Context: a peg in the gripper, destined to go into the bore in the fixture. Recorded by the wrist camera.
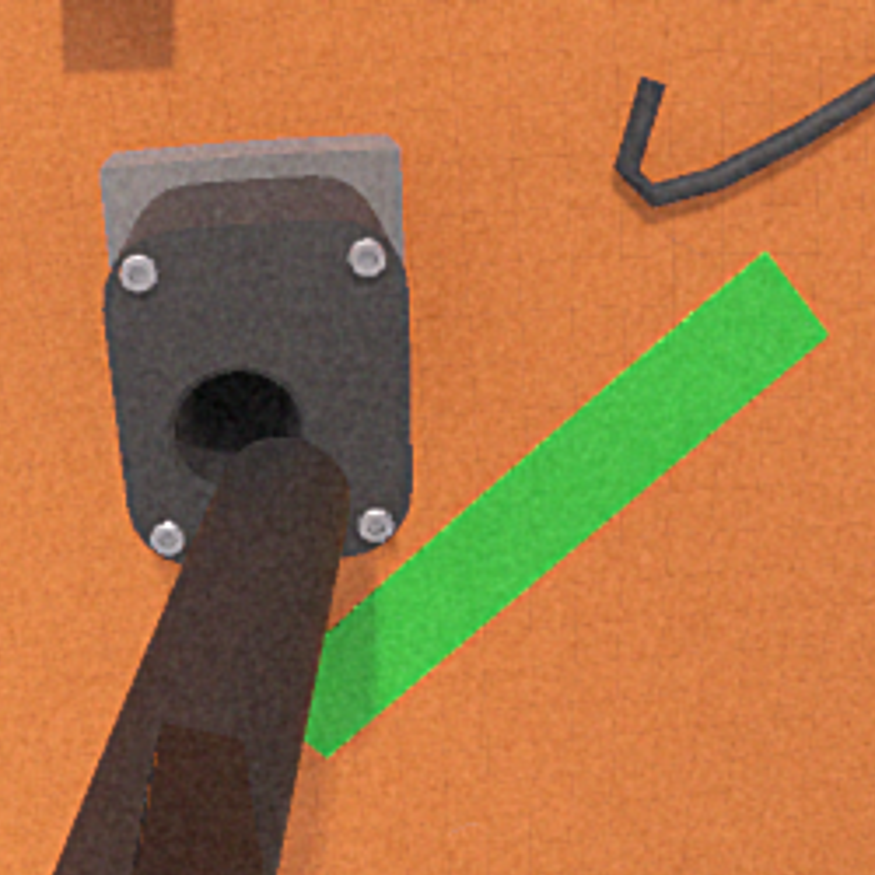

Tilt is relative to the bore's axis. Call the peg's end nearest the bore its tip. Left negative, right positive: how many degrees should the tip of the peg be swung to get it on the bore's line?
-9°

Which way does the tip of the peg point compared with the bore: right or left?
Right

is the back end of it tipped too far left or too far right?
left

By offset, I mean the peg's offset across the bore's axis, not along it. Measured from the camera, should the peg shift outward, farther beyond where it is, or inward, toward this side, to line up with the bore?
Inward

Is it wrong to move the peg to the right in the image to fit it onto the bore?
Yes

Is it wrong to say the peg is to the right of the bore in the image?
No

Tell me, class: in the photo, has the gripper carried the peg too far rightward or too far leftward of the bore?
It has carried it too far rightward.
